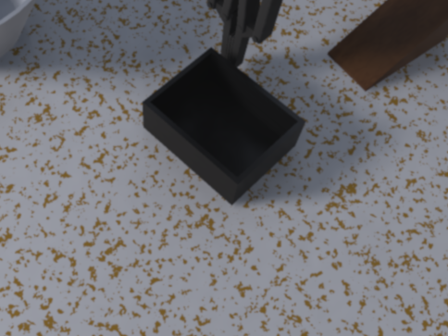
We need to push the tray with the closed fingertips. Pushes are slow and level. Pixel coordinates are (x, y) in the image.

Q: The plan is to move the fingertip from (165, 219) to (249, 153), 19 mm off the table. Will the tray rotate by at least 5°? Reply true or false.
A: true
